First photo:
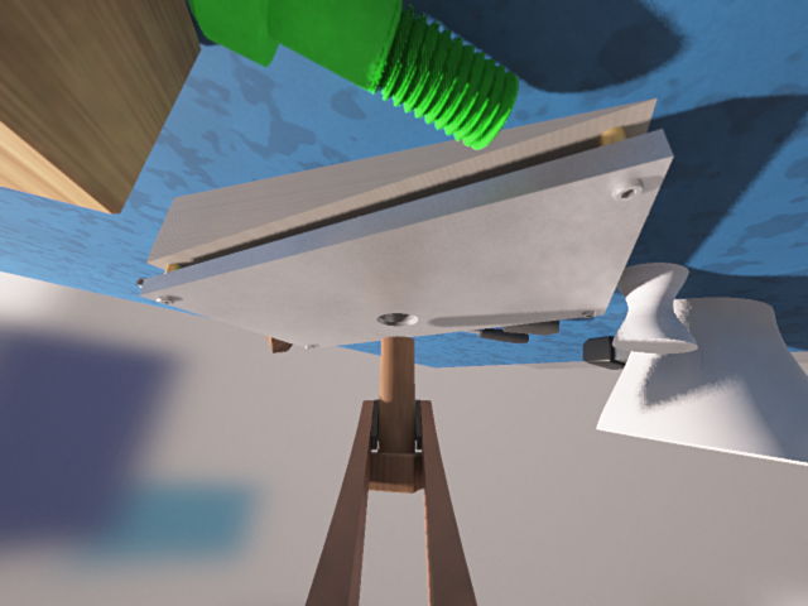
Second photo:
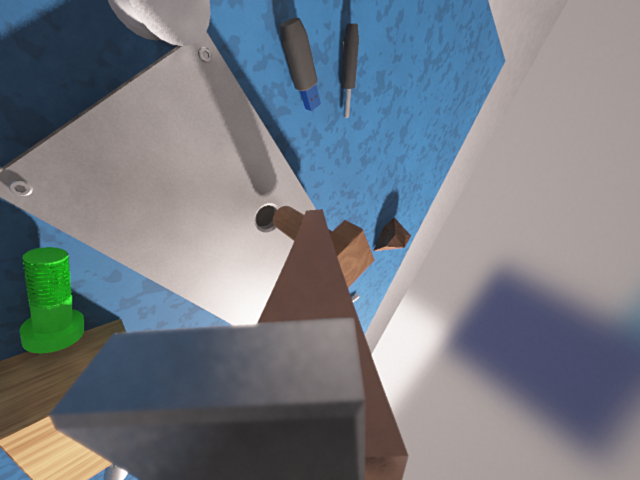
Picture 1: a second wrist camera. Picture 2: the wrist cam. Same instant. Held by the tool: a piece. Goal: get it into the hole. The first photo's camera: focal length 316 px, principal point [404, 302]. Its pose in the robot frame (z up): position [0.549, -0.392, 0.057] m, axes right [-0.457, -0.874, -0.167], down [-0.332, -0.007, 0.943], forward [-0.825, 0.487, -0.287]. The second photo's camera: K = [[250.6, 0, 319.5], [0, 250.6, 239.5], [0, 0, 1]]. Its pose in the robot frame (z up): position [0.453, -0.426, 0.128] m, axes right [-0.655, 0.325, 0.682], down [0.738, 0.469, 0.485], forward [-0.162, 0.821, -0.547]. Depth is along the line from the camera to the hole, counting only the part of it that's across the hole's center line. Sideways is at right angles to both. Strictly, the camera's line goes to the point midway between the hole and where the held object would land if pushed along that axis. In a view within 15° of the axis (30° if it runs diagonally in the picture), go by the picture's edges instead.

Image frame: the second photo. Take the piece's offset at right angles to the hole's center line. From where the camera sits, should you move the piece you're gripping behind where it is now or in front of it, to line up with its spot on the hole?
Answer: In front
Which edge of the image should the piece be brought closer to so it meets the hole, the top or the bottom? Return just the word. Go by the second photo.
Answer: bottom
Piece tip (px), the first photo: [398, 340]
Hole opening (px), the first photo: [397, 320]
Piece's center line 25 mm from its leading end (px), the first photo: [397, 402]
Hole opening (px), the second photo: [268, 218]
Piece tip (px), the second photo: [284, 218]
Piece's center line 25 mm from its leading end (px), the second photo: [311, 235]
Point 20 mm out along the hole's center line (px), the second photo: [287, 231]
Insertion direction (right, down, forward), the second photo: [-0.62, -0.38, 0.69]
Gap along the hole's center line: 7.2 mm
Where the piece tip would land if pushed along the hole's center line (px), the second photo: [277, 213]
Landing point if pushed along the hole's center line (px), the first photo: [398, 324]
